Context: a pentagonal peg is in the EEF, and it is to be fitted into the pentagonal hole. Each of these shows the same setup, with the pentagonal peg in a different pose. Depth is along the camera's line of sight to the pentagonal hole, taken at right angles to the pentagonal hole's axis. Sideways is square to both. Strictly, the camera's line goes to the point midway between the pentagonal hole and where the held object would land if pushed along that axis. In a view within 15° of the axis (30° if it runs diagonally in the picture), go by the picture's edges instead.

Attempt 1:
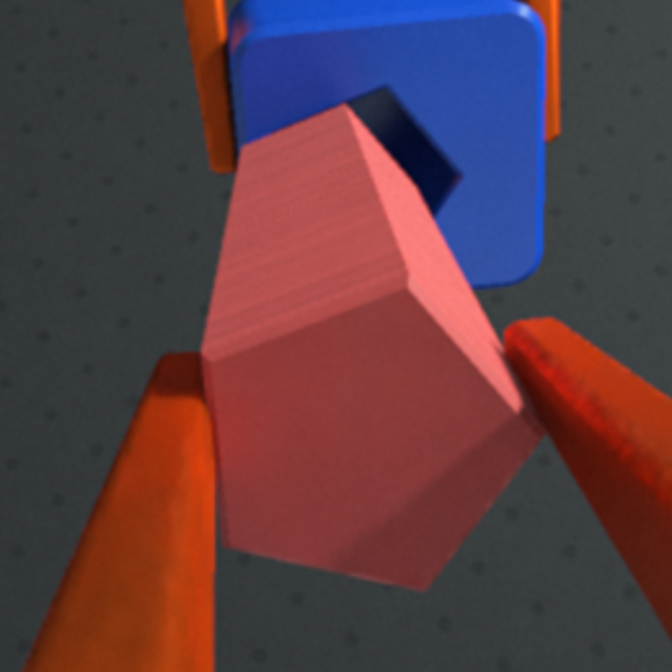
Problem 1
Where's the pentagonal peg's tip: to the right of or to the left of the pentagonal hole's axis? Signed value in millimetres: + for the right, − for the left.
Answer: -8
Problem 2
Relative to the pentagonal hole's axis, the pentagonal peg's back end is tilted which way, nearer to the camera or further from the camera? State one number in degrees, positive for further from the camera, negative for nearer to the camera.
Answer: -5
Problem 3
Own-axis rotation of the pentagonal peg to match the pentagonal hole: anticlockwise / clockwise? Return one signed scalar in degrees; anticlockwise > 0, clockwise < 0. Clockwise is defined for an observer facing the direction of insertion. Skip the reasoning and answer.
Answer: 0
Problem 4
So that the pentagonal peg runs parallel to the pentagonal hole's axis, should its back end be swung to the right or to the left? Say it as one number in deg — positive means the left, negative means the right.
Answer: -2
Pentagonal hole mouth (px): (359, 185)
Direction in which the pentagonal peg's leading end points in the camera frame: [0.05, -0.29, 0.96]

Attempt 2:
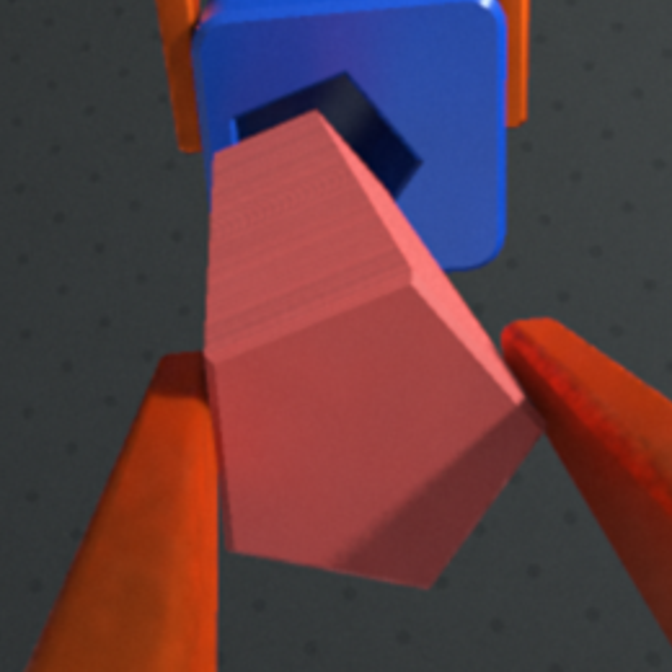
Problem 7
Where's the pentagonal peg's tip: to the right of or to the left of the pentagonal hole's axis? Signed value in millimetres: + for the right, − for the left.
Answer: -6
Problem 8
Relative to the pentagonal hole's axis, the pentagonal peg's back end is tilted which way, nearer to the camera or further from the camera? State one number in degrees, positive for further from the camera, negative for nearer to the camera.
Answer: -8
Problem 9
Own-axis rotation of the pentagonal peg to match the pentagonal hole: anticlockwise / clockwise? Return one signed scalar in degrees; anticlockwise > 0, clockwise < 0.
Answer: 0
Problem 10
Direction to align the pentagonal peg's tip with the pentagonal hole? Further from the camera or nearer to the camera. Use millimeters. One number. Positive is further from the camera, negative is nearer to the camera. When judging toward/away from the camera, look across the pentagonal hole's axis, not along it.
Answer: -3
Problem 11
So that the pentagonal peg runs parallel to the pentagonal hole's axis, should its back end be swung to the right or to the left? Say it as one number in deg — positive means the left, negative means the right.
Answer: +4
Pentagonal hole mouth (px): (319, 169)
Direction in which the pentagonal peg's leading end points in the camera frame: [-0.01, -0.27, 0.96]

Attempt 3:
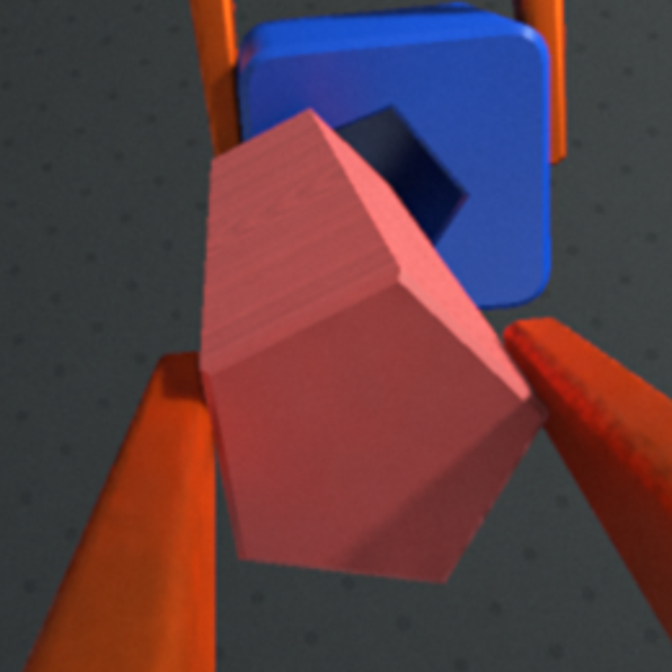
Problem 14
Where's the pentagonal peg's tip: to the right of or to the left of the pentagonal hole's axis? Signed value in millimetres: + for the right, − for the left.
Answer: -14
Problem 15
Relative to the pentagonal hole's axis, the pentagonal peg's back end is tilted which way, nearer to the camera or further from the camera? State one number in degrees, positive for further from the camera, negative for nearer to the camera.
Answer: -2
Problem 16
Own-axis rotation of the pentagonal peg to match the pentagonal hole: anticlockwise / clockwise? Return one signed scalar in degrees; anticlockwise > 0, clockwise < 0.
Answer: -5
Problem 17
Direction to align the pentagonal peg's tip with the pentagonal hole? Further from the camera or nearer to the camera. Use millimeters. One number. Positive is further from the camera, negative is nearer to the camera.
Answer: +8
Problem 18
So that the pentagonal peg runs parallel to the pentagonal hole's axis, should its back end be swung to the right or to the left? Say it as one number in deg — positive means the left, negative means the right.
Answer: +1
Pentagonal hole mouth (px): (365, 204)
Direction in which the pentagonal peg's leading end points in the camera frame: [-0.01, -0.27, 0.96]
